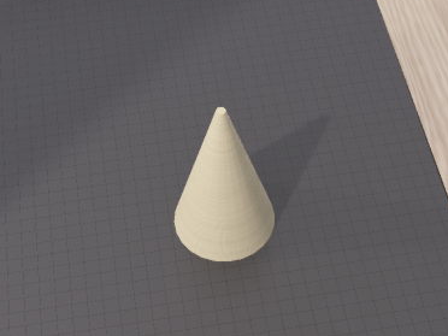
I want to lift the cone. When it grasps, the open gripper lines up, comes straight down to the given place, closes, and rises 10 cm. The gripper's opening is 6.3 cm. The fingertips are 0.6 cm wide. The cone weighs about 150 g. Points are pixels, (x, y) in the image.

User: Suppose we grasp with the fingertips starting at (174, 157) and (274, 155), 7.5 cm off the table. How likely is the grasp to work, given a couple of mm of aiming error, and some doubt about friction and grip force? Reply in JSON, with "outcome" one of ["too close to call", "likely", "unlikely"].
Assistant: {"outcome": "likely"}
